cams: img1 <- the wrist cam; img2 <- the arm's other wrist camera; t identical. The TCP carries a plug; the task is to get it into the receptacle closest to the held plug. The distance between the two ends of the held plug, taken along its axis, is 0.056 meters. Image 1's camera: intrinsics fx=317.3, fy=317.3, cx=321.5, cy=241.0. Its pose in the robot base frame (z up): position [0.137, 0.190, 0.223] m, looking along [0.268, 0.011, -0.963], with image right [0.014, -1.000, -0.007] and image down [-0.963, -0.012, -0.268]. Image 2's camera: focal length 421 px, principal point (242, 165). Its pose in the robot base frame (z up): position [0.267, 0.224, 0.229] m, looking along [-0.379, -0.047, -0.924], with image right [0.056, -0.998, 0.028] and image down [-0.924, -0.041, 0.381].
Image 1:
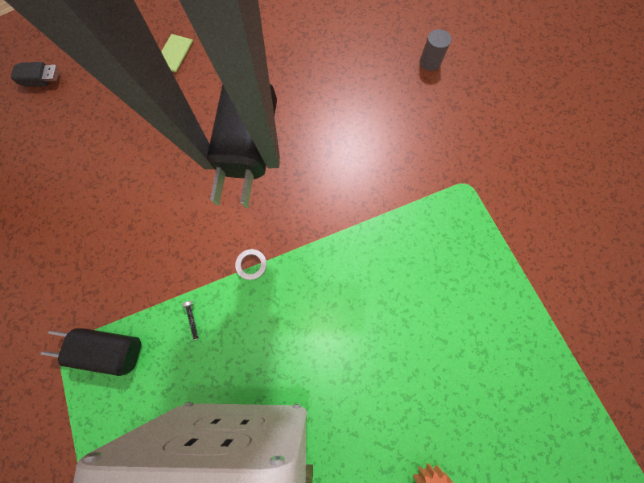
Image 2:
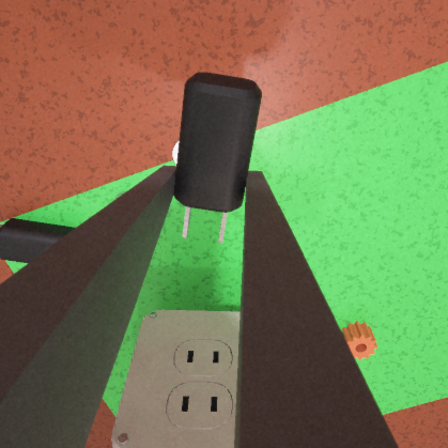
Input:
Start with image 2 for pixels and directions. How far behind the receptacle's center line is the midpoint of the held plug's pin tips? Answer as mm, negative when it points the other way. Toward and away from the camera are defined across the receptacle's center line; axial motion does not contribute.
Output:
-3.7

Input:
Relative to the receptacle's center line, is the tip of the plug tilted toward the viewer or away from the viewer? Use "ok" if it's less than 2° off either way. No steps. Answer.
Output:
Away

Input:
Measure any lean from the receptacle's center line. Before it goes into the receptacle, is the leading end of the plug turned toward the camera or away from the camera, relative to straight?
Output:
away
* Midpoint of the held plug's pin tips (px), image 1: (229, 204)
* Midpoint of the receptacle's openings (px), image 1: (209, 442)
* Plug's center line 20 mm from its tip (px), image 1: (237, 160)
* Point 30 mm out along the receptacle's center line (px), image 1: (217, 352)
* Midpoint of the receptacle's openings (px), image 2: (199, 403)
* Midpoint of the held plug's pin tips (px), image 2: (203, 236)
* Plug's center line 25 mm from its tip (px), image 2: (212, 173)
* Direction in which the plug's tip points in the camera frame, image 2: [-0.16, 0.90, 0.41]
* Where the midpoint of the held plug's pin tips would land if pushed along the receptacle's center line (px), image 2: (199, 411)
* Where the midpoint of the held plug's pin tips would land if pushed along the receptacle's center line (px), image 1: (205, 446)
